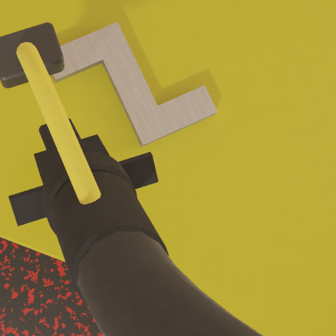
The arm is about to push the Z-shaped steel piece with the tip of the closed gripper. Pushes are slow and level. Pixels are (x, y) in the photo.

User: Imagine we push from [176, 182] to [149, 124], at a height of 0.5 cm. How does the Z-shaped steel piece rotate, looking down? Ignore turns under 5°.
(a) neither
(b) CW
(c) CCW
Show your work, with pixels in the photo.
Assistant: In the photo, it goes mostly up.
The center of mass is at [129, 84].
The push's line passes through the center of mass.
Pushing up, through the center of mass, slides it with almost no turn.
Answer: a
